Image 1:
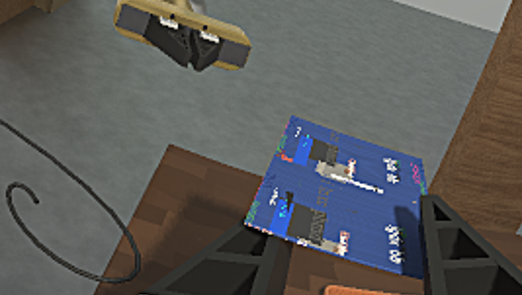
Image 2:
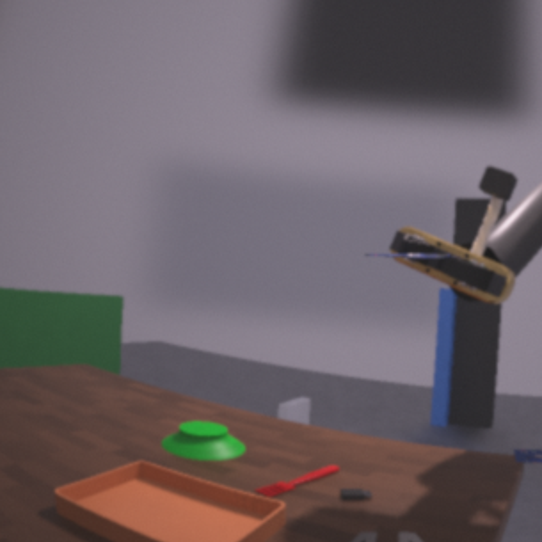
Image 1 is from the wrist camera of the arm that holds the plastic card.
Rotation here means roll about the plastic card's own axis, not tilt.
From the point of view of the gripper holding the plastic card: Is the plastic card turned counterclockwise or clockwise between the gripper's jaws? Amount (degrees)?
clockwise, 20°
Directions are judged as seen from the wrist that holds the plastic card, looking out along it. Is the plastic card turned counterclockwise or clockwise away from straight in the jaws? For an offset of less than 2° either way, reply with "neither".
clockwise
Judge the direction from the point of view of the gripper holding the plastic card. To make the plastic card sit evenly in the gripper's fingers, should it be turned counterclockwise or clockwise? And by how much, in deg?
counterclockwise, 20°
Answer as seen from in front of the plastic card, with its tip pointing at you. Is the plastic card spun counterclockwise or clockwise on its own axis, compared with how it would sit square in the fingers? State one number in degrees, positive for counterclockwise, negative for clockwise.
20
